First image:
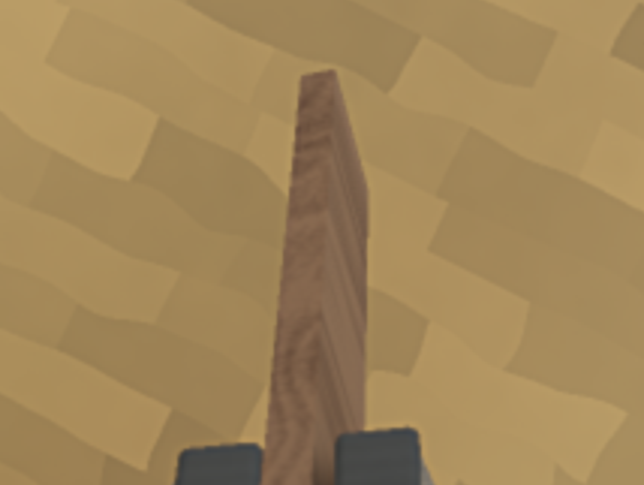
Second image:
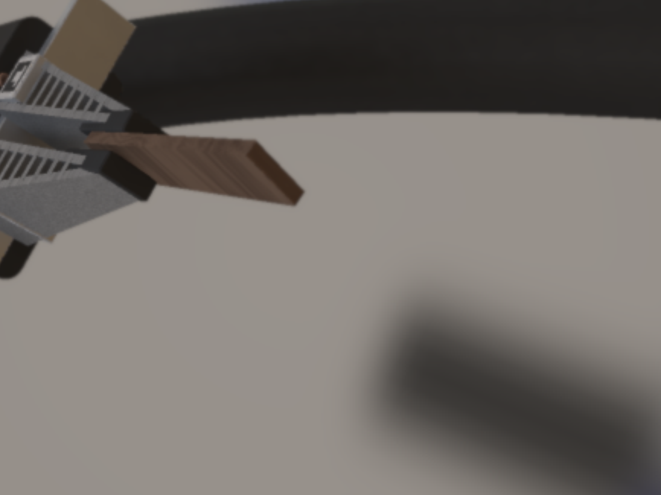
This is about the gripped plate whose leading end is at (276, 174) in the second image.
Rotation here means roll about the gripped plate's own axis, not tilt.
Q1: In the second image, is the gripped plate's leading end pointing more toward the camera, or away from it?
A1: Toward

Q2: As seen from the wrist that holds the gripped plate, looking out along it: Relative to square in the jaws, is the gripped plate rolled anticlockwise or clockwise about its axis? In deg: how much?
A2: Anticlockwise, 7 degrees

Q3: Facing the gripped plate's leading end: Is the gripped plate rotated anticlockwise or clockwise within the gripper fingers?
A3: Clockwise

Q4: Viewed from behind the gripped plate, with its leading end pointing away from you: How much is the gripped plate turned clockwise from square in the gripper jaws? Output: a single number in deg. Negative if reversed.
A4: -7

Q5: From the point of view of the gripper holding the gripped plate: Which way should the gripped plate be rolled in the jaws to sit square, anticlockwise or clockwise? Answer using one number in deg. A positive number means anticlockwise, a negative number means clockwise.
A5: -7
